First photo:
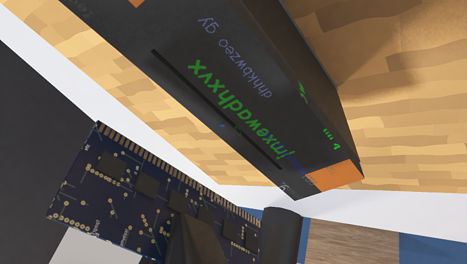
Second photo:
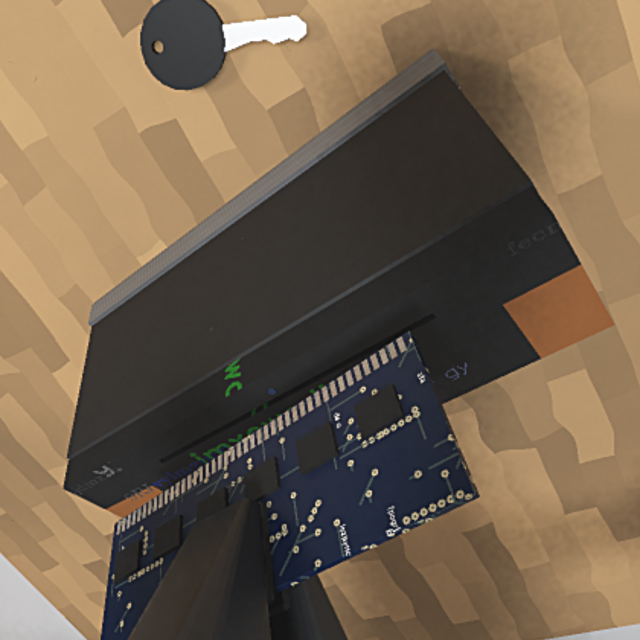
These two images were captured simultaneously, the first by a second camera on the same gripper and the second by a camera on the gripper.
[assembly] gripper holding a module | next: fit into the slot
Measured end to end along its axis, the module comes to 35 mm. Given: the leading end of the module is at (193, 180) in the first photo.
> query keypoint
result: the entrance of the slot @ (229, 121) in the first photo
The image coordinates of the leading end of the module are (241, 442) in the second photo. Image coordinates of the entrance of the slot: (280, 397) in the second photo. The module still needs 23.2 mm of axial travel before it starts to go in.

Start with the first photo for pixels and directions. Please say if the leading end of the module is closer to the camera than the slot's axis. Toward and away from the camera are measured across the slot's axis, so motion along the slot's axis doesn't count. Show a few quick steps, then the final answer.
The first photo: leading end at (193, 180), slot at (229, 121)
The second photo: leading end at (241, 442), slot at (280, 397)
Let g be the gap along the axis, d the offset away from the first photo's camera, and s the offset to the right in the first photo
s ≈ -12.8 mm
In the first photo it looks 24.6 mm out along the axis: 0.72 g + 0.69 d + 0.05 s = 24.6
In the second photo it looks -9.7 mm across the axis (right is positive): -0.98 d - 0.19 s = -9.7
Solving: g = 23.2 mm, d = 12.4 mm
Answer: No
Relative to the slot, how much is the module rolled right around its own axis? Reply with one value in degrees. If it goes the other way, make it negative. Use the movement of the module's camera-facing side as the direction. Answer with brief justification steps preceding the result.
Across its leading end, its midline runs from (102, 123) to (257, 219)
Matched to the slot, that would run from (108, 119) to (251, 221)
So it's rolled about 5° left
Answer: -5
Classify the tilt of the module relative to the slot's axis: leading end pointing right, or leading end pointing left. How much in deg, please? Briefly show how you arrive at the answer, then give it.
Leading end at (193, 180)
10 mm back along its center line: (189, 201)
If it were straight, that would be at (190, 202)
The difference has a component of 1.5 px left
At about 2.59 px/mm, that's 1.5 / 2.59 = 0.6 mm
Its rear end leans asin(0.6 / 10) = 3° that way, so its leading end points right
Answer: Right, 3°
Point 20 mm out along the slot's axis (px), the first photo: (227, 158)
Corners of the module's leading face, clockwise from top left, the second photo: (120, 519), (398, 336), (403, 340), (125, 521)
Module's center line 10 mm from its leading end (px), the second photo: (244, 481)
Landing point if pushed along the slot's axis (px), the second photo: (236, 364)
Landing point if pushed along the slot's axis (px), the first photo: (199, 137)
